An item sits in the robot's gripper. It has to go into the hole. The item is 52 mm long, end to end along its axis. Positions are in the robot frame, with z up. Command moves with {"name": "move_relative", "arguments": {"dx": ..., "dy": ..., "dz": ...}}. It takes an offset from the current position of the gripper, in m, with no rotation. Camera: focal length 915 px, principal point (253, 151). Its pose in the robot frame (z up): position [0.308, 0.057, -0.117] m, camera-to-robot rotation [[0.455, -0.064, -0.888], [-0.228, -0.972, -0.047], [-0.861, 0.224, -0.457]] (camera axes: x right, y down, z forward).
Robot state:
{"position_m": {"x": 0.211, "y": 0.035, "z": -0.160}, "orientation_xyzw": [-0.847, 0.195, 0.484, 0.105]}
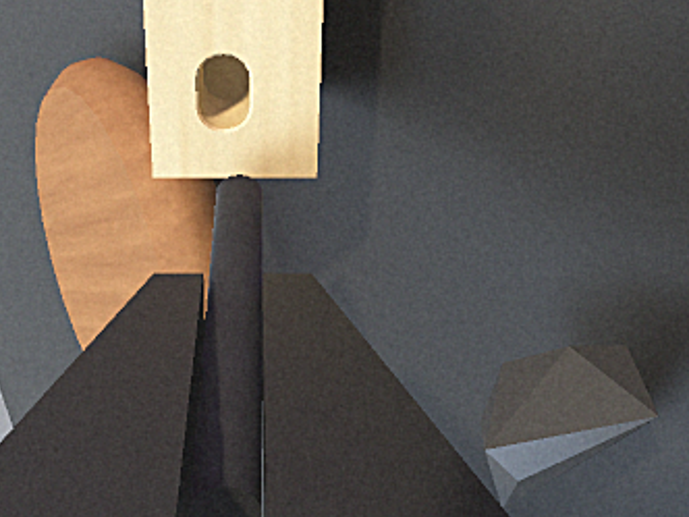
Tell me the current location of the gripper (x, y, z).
{"x": 0.211, "y": 0.035, "z": -0.160}

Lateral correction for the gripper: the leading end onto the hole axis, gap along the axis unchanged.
{"name": "move_relative", "arguments": {"dx": 0.006, "dy": 0.014, "dz": 0.002}}

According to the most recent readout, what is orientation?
[-0.847, 0.195, 0.484, 0.105]
